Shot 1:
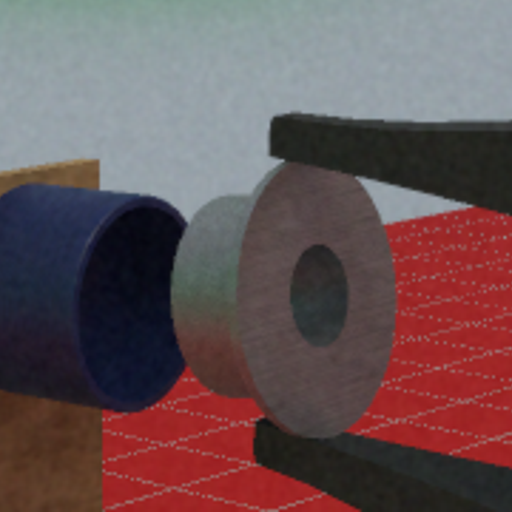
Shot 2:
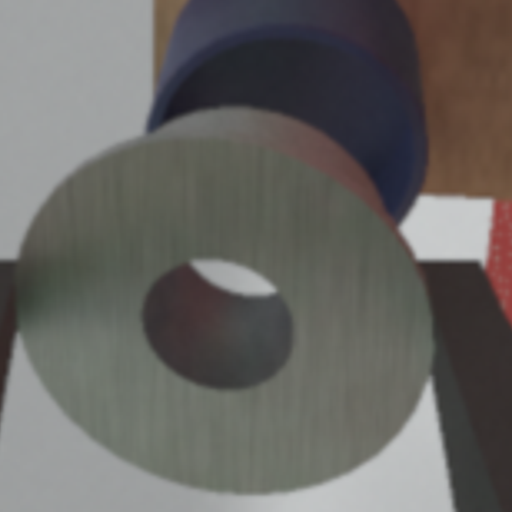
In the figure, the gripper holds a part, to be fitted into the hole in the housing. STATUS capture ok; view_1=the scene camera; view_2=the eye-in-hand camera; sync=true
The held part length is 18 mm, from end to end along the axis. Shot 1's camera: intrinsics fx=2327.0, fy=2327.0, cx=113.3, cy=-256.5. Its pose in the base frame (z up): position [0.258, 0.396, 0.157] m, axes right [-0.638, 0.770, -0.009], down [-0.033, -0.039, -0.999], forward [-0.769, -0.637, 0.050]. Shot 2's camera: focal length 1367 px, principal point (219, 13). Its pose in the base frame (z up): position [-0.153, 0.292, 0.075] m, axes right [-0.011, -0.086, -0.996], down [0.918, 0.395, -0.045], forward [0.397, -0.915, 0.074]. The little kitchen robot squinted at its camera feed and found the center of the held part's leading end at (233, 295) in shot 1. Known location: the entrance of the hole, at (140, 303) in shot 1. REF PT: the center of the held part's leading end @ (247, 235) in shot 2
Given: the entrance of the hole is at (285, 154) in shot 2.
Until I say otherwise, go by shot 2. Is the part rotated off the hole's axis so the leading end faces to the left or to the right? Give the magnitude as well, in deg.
6° right
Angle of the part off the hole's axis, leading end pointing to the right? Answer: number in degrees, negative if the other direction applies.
6
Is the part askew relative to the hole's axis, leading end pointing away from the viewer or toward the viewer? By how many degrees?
1° toward
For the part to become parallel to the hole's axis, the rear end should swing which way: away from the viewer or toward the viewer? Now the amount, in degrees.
1° toward
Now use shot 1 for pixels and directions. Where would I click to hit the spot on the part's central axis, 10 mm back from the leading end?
(280, 295)
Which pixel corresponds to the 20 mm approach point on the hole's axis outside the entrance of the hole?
(231, 317)
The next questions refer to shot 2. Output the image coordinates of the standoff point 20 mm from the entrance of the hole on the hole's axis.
(278, 237)
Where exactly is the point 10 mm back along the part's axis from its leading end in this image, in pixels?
(231, 283)
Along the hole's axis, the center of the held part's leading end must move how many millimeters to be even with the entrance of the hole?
20 mm
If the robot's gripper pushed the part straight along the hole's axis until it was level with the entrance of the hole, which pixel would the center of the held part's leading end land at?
(257, 152)
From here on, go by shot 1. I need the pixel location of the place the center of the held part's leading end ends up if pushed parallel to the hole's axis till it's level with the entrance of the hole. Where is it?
(141, 282)
